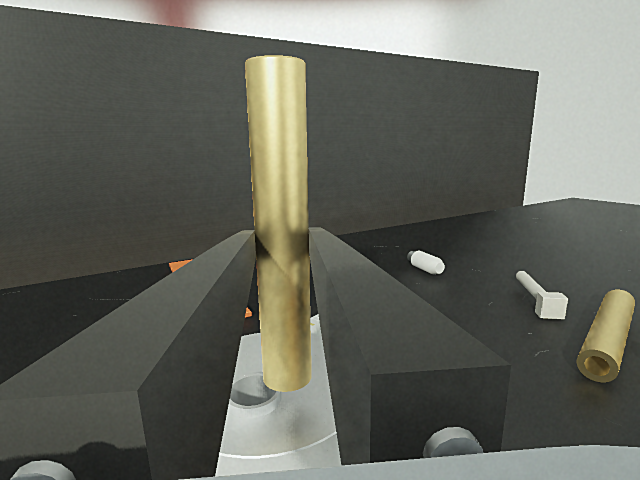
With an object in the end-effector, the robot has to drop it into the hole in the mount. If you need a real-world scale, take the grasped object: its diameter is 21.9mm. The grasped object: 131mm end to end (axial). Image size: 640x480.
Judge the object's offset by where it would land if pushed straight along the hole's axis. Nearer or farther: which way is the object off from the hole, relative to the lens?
Nearer
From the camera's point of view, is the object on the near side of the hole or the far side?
The near side.
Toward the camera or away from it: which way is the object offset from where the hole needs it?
Toward
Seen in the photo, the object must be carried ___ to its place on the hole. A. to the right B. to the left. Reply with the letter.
B
